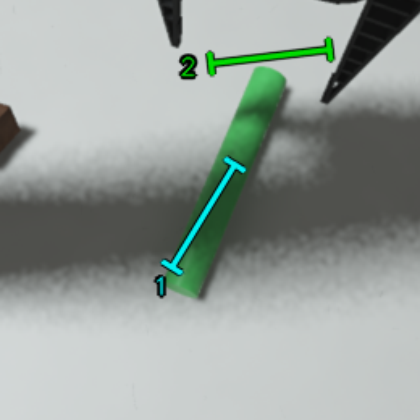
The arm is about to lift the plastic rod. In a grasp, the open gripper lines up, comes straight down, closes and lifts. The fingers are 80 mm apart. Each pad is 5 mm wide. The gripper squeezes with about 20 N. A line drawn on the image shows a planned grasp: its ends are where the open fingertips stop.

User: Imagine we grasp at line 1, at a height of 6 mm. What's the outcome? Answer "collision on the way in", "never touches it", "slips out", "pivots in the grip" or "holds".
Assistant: collision on the way in
